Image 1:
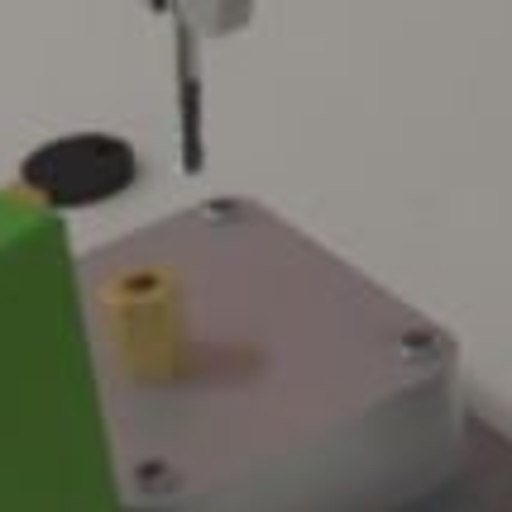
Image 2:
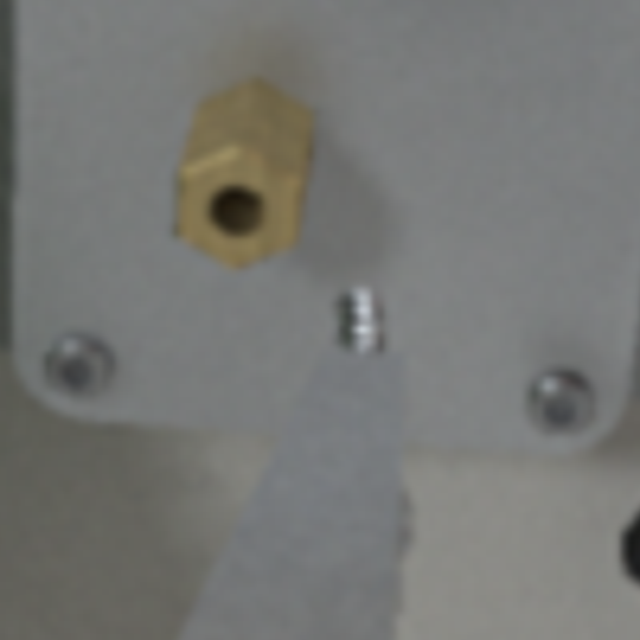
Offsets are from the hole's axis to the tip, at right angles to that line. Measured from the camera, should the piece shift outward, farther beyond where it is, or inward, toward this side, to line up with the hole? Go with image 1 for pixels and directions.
Inward
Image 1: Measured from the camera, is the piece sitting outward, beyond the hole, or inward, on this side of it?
Outward
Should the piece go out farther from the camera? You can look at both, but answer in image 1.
No
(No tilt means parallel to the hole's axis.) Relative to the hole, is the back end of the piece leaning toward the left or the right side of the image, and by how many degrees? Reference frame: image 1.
Toward the right side, 4.7 degrees
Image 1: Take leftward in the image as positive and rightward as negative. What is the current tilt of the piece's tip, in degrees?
4.7°
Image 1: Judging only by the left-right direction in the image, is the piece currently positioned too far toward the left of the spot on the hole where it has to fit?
No
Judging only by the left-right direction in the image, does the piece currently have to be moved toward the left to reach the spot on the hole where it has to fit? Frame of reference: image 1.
Yes
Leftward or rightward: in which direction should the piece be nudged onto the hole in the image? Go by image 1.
Leftward
